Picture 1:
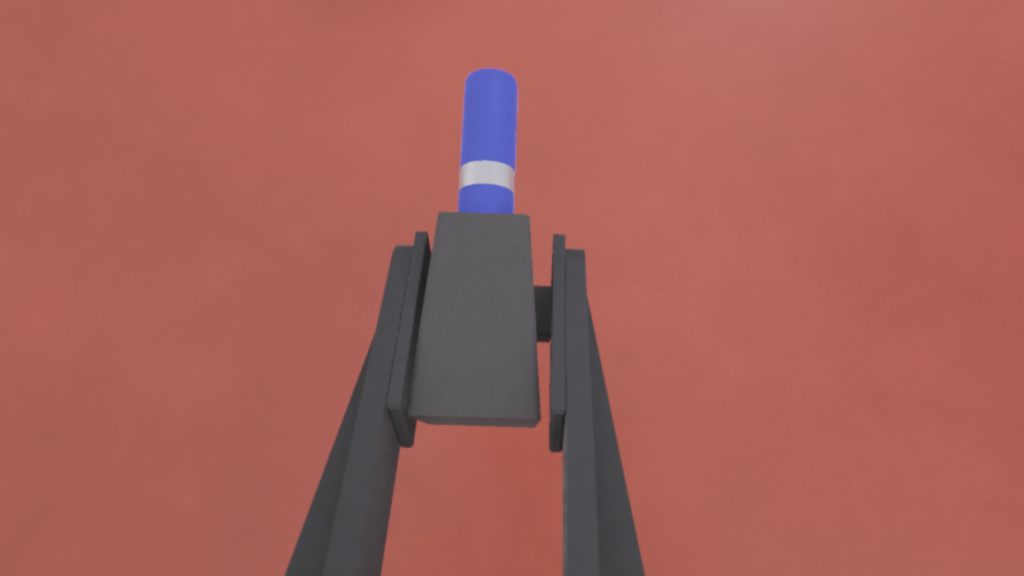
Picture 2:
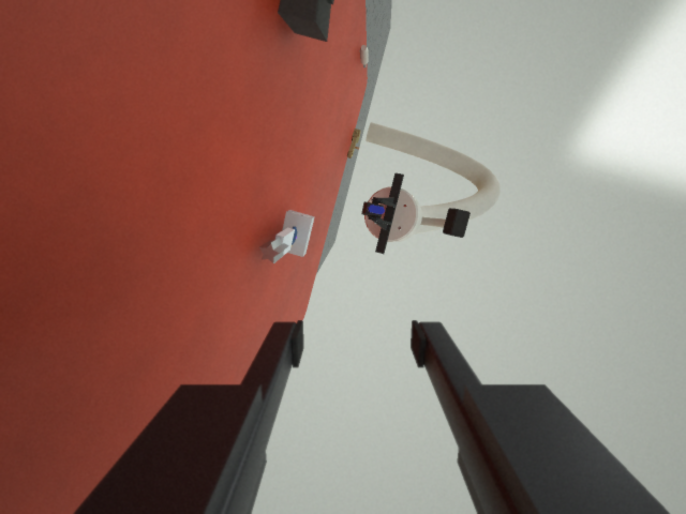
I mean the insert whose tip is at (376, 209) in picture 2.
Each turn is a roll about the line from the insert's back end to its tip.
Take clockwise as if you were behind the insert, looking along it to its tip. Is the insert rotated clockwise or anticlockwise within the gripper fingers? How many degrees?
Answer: 2° clockwise
